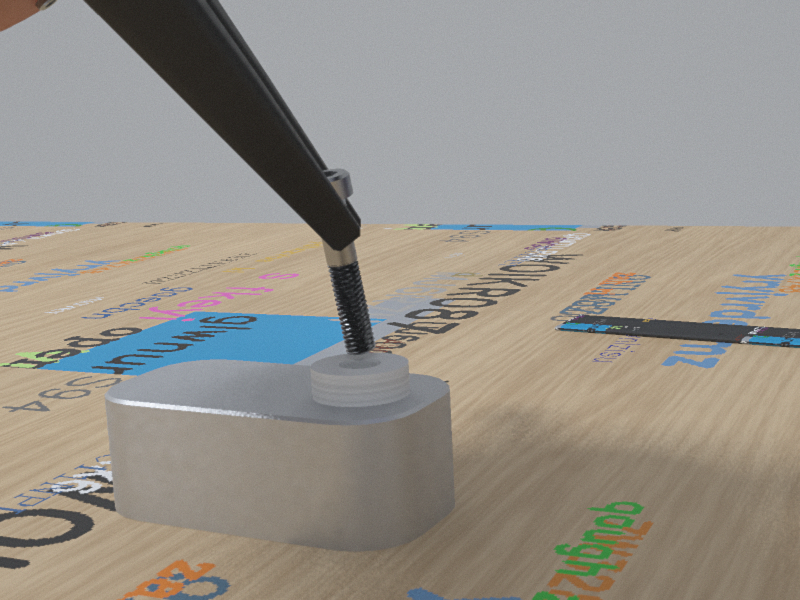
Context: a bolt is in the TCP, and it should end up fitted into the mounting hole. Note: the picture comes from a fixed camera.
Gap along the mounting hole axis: 1.8 mm
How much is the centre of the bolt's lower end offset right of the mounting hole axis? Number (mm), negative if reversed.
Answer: +0.5
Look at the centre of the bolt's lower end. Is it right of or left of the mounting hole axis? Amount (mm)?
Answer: 0.5 mm right
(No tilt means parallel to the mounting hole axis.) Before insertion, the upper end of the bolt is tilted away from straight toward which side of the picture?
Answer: Left
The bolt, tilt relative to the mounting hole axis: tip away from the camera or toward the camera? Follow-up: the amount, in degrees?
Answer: 8 deg away
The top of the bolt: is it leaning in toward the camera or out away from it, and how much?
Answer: In toward the camera, 8 degrees
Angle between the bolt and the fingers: 28 deg
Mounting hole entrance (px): [359, 363]
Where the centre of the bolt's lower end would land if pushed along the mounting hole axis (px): [361, 358]
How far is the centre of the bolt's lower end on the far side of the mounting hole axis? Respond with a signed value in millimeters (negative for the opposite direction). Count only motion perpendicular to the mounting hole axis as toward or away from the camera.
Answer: +3.8
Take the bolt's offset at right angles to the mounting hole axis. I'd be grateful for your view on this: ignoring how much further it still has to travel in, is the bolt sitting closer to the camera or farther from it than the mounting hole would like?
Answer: farther
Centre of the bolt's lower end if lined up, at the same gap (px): [358, 354]
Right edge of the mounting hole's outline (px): [378, 362]
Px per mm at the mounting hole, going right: 5.3
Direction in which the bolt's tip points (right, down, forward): [0.19, 0.93, 0.31]
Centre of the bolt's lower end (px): [361, 349]
